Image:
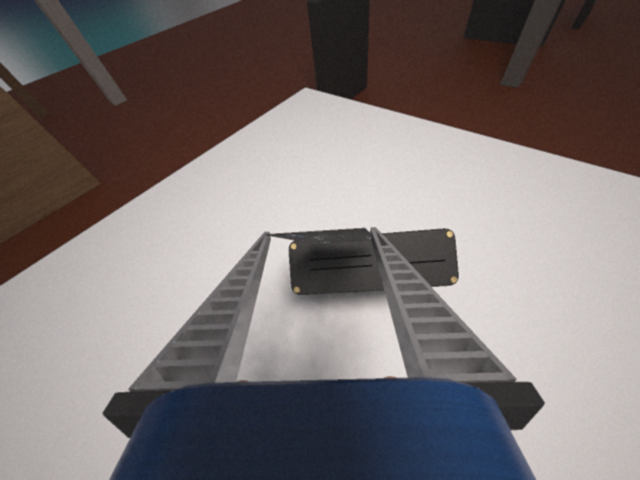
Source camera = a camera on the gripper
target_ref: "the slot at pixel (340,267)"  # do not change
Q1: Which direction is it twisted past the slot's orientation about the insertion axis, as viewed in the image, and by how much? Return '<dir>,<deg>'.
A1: clockwise,2
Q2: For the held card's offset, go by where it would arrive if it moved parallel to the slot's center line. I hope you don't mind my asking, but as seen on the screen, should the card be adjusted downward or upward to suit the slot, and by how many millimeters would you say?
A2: Downward, 22.5 mm
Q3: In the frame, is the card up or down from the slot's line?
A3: It's up from the line in the frame.
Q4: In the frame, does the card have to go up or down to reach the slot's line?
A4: It has to go down in the frame.
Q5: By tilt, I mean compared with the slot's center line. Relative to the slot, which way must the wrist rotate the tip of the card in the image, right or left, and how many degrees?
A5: Left, 12 degrees
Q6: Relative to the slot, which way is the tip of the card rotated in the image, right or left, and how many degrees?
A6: Right, 12 degrees
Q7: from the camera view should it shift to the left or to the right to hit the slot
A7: to the left
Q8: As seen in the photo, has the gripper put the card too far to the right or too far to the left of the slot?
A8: It has put it too far to the right.
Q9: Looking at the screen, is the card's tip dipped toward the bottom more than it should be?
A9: Yes
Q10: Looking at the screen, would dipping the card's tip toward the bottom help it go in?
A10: No
